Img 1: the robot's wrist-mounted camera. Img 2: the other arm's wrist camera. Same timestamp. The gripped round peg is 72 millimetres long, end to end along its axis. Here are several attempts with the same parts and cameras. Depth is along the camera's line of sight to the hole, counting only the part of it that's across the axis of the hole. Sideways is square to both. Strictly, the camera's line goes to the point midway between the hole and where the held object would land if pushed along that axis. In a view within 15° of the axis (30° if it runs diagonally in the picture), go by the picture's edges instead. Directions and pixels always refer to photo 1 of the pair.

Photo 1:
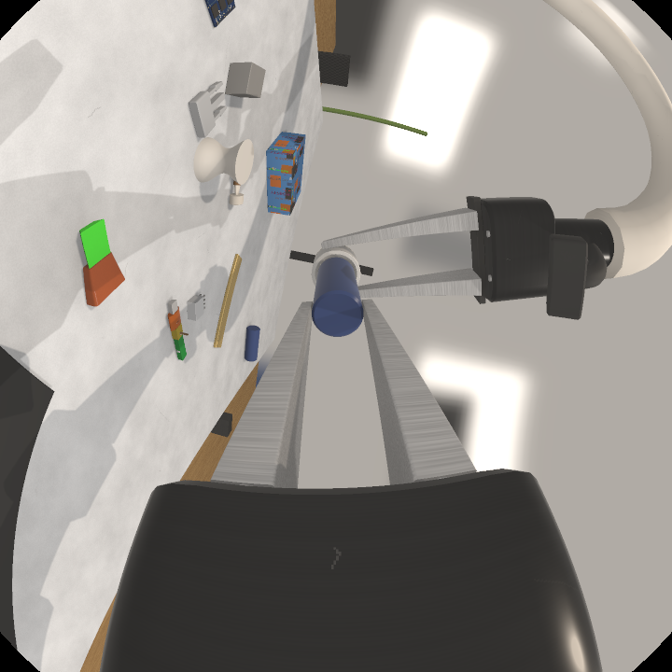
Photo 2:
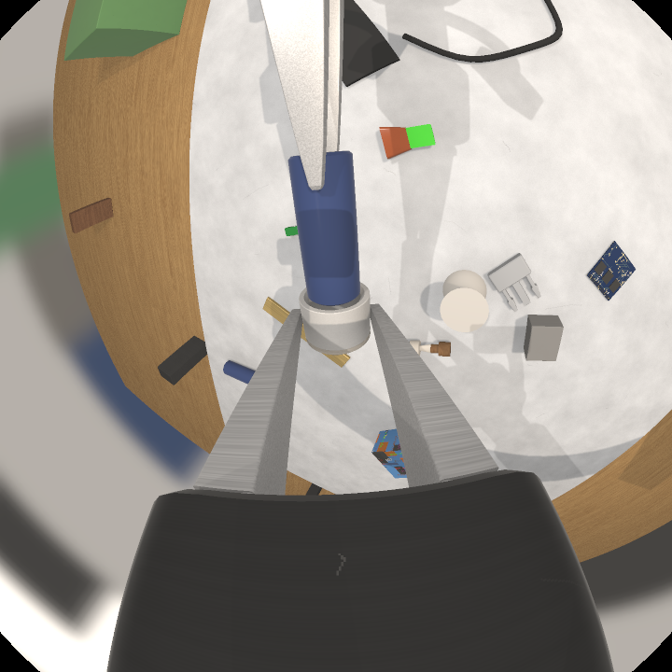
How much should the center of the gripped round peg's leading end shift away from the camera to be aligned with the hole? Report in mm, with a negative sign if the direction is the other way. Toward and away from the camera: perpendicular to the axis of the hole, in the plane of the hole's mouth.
0.0
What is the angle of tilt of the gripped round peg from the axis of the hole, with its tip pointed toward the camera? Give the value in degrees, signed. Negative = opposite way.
0.0
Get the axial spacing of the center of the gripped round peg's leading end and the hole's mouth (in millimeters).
0.2 mm

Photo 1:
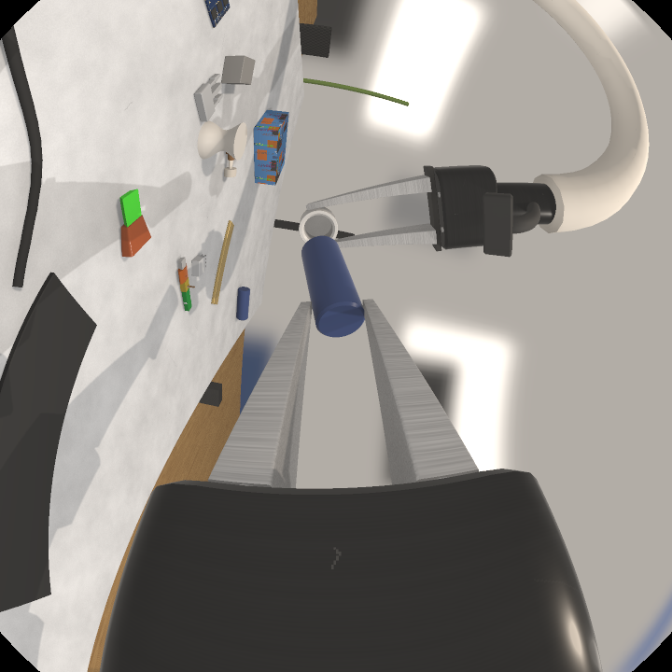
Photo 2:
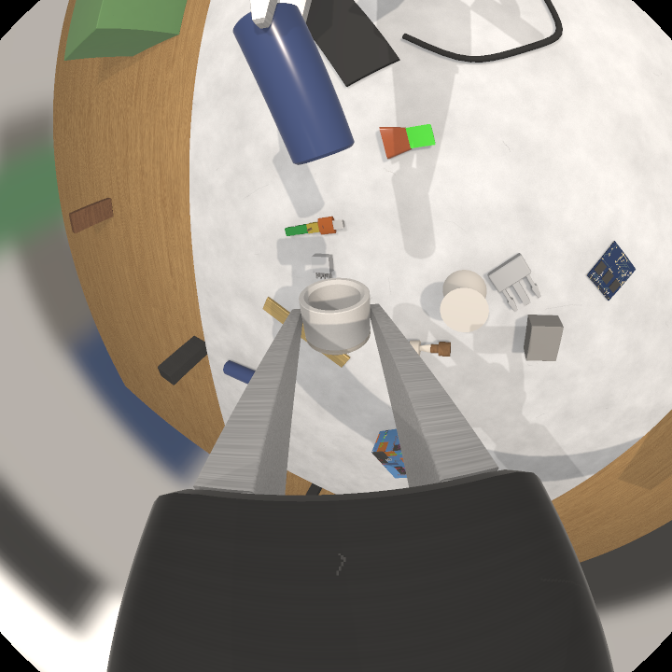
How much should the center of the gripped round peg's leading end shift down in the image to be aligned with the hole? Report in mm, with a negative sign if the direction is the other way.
+2.0
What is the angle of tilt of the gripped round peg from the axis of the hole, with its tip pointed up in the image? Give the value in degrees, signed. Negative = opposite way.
+13.3
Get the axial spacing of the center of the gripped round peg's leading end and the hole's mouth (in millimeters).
71.4 mm

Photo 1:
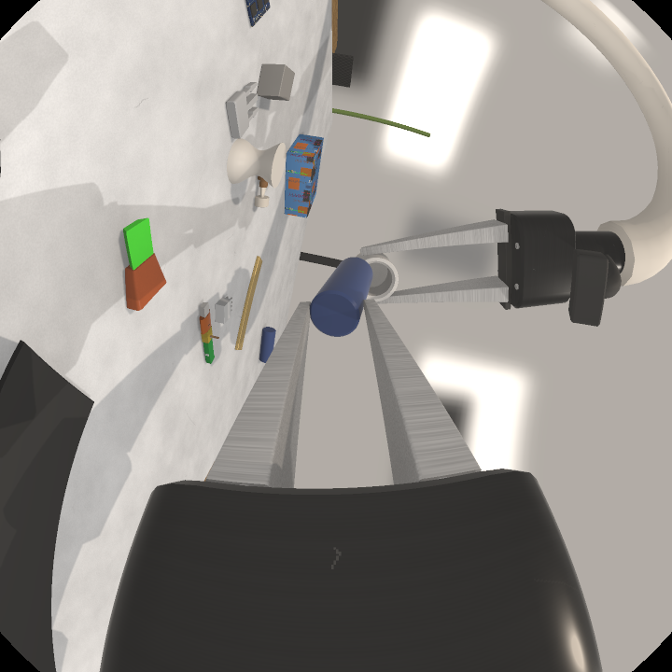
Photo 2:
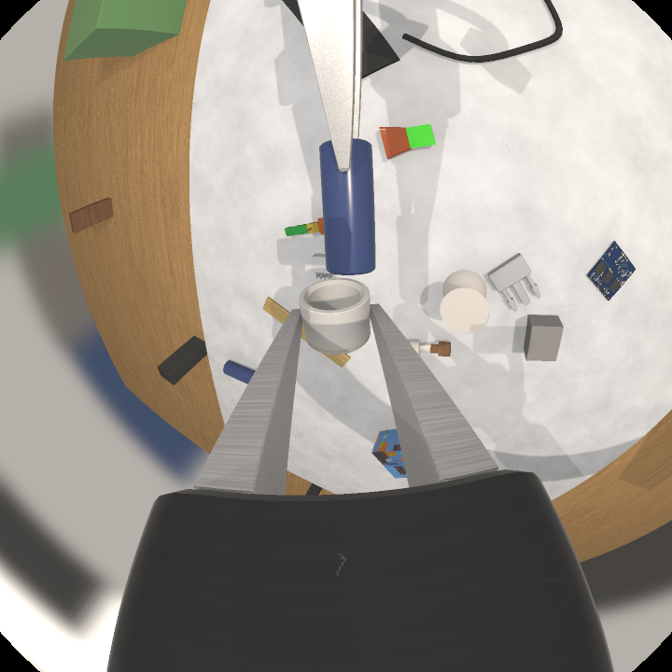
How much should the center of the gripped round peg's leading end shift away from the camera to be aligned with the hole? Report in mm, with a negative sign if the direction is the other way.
+12.4
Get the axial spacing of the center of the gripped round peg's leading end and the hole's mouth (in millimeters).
5.7 mm

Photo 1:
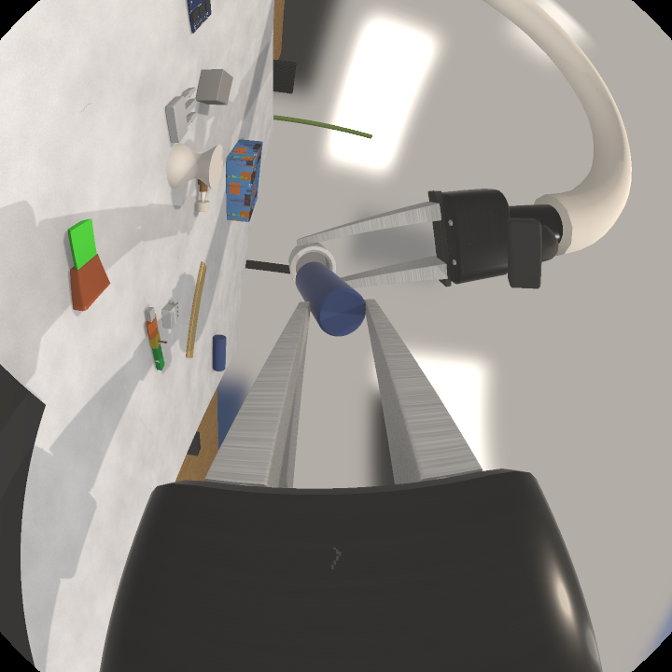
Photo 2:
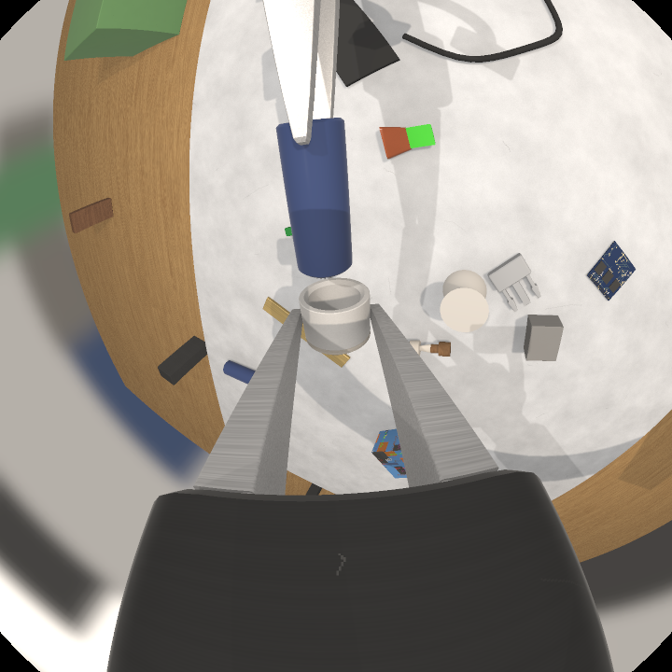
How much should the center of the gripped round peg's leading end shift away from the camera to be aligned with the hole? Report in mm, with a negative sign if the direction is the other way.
-2.6
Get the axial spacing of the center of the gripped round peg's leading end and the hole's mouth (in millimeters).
15.8 mm

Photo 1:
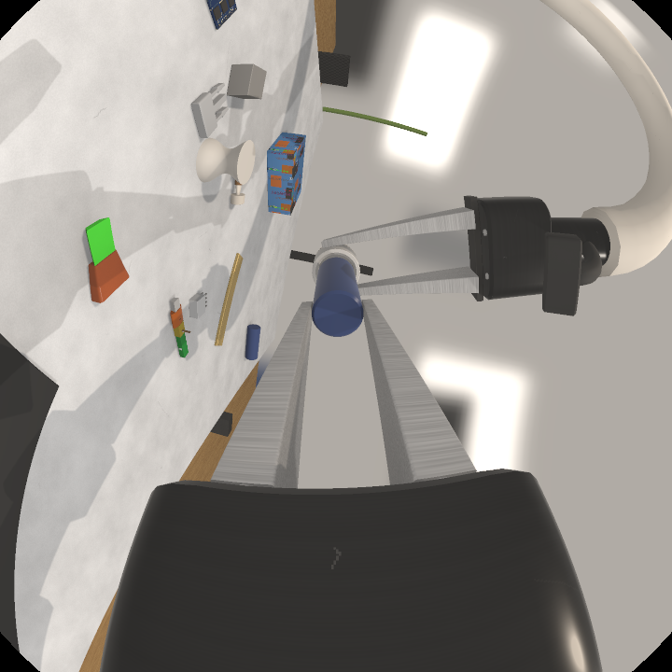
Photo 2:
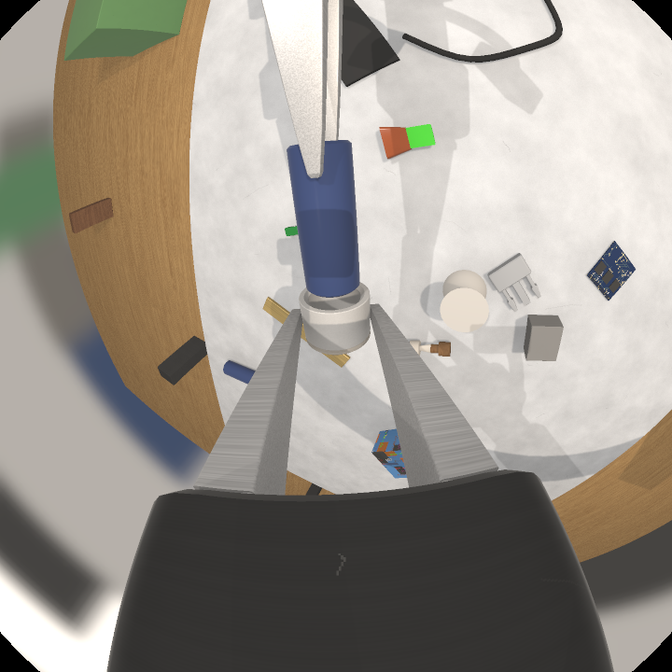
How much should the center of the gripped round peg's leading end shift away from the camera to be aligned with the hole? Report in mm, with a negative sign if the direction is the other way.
0.0
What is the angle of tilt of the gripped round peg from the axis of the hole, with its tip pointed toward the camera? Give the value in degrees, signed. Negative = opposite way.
0.0
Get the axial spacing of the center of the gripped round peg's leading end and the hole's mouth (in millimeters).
5.0 mm
